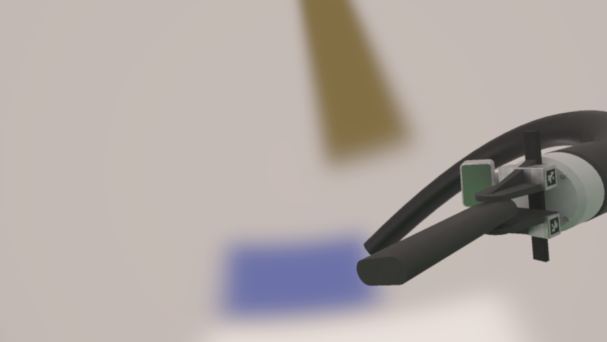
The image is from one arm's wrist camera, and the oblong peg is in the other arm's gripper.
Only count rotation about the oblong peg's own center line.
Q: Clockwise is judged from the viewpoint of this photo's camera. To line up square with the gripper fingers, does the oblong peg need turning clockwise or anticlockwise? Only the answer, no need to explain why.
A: Clockwise
